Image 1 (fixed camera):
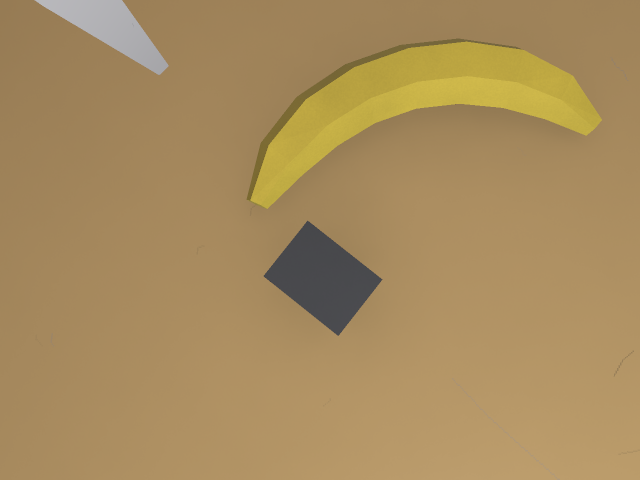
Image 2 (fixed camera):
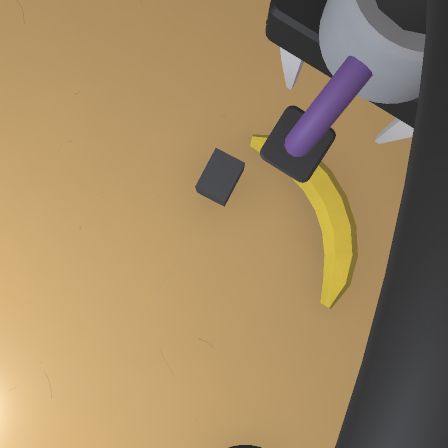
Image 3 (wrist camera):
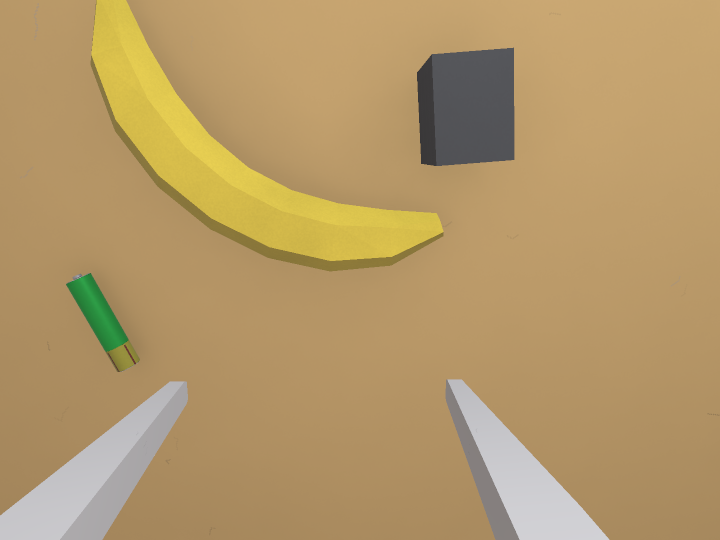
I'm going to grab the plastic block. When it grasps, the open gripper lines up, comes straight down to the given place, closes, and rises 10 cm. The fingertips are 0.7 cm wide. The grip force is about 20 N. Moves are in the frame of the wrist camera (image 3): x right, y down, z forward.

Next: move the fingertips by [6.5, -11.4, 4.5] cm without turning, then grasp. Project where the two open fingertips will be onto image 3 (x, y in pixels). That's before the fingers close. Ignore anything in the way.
[405, 51] and [600, 51]

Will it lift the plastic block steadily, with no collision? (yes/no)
no

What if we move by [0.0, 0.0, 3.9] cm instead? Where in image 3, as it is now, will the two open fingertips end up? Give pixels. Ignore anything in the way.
[224, 364] and [427, 362]

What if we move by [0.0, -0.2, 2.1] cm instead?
[209, 367] and [434, 366]
